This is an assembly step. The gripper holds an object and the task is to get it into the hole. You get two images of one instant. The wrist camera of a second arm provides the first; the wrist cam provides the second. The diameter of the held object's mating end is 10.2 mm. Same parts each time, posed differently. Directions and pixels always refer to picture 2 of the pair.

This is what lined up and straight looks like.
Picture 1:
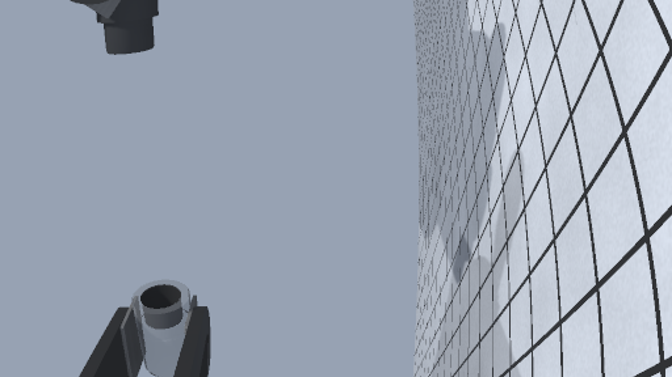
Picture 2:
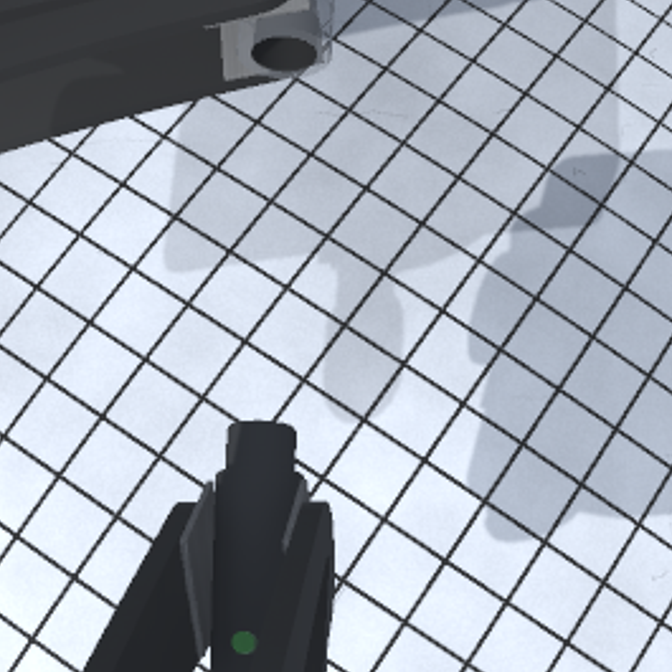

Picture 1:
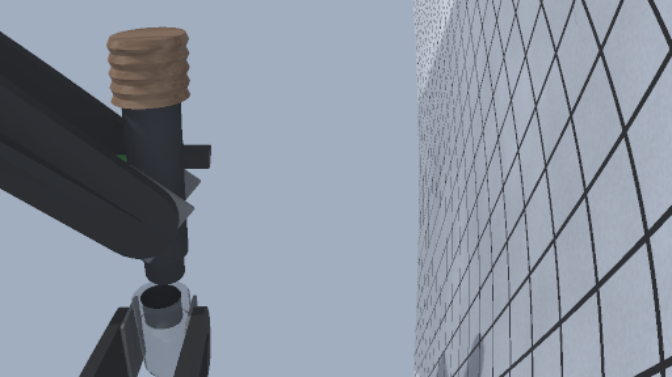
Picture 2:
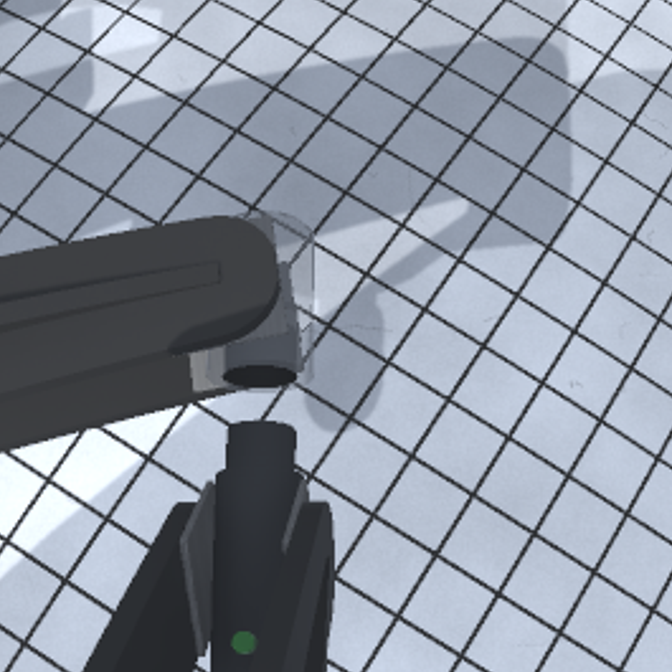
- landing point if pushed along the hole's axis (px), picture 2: (262, 381)
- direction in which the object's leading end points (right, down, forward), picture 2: [0.01, -1.00, 0.10]
